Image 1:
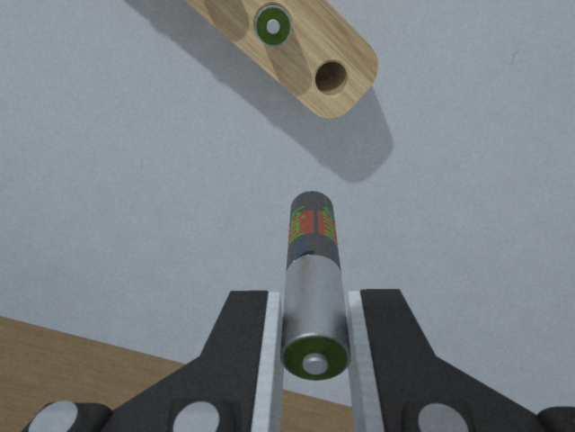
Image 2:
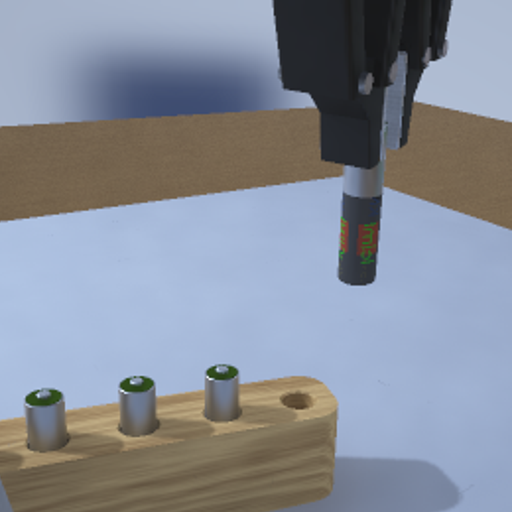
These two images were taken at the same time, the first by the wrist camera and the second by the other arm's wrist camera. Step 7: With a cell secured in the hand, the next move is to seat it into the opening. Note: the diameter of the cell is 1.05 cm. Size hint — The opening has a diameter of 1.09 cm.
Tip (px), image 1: (311, 209)
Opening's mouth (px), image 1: (331, 79)
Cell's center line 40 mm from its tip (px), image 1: (314, 338)
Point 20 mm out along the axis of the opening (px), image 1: (341, 90)
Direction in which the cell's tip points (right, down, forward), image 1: [0.04, -0.52, 0.85]
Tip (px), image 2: (356, 278)
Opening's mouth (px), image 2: (298, 399)
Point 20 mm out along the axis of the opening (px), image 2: (301, 343)
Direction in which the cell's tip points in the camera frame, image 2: [-0.06, 0.89, 0.46]
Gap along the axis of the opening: 50 mm
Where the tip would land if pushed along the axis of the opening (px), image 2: (346, 434)
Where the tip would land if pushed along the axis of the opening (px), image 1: (298, 144)
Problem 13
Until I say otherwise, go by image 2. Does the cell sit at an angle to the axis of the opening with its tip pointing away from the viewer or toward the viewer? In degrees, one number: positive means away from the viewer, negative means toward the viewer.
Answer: +5
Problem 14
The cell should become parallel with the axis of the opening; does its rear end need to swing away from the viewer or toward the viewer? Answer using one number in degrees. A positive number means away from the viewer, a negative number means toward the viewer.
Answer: +5
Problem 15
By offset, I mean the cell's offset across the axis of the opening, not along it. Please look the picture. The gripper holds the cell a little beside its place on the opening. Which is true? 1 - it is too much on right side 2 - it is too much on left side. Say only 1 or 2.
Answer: 1
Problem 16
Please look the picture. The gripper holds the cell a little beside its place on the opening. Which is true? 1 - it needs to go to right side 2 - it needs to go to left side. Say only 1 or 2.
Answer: 2
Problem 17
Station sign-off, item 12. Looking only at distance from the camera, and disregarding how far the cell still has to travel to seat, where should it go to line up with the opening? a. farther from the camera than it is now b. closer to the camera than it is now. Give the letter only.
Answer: a
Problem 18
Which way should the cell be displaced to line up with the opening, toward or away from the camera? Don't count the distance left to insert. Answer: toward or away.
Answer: away
